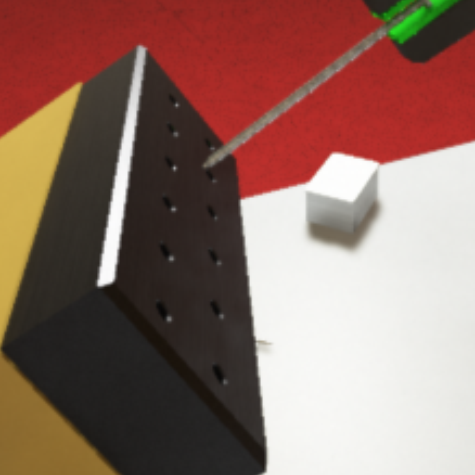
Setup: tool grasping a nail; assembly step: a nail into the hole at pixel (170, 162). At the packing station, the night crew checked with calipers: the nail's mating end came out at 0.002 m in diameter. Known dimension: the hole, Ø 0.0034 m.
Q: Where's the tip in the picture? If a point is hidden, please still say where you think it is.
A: (201, 168)
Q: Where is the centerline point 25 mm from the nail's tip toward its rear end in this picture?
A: (295, 96)
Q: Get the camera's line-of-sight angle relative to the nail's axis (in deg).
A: 84.0
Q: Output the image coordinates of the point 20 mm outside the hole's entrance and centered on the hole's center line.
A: (242, 115)
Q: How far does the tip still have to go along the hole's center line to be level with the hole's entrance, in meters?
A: 0.0085 m
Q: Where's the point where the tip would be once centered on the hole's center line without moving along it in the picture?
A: (200, 142)
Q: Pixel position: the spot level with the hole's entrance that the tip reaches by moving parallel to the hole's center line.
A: (169, 189)
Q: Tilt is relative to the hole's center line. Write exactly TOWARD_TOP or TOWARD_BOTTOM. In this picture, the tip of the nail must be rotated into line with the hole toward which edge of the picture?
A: TOWARD_TOP
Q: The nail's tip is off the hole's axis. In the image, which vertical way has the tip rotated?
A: Down
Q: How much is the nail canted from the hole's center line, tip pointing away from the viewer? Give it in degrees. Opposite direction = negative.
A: -11.1
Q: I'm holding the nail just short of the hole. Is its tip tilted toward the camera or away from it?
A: Toward the camera.
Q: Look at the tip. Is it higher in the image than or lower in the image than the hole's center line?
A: Lower
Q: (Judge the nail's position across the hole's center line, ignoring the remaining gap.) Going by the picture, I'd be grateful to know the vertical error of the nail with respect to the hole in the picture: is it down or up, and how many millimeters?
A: Down, 4.7 mm
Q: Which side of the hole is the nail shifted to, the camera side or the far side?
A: The camera side, 9.8 mm.
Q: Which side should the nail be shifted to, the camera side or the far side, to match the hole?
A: The far side, 9.8 mm.
